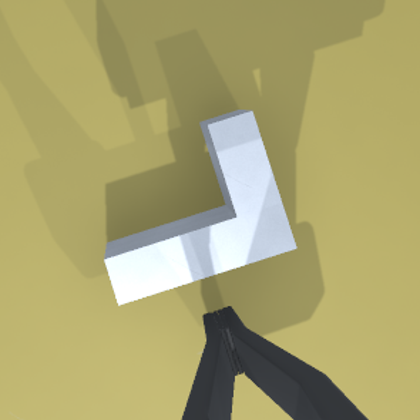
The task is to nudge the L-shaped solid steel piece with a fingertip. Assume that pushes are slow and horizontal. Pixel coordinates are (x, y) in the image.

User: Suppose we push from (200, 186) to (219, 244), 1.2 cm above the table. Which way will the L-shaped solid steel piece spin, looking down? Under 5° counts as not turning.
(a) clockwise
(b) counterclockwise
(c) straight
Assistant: c
